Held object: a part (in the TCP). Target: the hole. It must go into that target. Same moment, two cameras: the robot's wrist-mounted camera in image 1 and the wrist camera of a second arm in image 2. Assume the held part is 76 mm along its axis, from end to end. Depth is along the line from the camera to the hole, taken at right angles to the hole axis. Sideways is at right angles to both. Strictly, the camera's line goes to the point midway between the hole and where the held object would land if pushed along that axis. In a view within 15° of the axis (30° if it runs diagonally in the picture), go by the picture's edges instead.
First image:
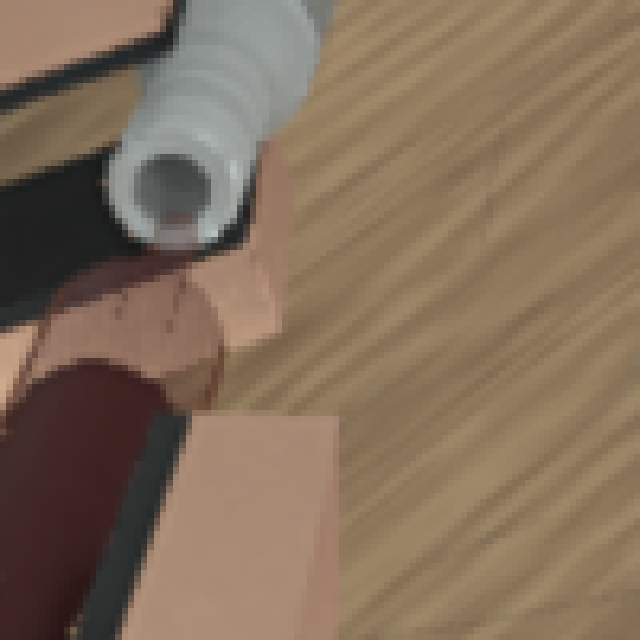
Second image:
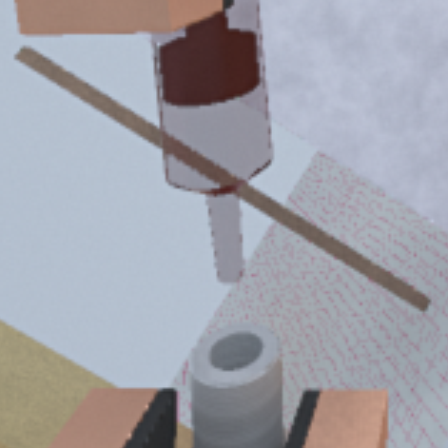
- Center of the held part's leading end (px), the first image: [178, 230]
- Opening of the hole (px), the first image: [172, 190]
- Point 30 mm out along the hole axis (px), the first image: [54, 483]
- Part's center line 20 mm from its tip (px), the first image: [113, 400]
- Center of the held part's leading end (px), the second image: [231, 276]
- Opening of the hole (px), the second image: [236, 350]
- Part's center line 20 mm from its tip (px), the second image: [216, 124]
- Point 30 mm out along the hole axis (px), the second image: [229, 125]
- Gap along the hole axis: 8 mm
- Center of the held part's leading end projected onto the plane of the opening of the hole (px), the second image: [232, 332]
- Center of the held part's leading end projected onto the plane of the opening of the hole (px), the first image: [203, 165]
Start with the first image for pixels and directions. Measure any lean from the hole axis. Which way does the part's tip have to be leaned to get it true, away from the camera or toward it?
Toward
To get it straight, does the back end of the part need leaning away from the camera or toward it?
Away from the camera
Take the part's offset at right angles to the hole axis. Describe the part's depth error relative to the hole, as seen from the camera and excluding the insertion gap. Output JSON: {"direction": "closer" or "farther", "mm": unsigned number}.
{"direction": "closer", "mm": 3}
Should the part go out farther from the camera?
Yes
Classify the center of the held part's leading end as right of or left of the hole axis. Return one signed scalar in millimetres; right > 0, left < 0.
+2
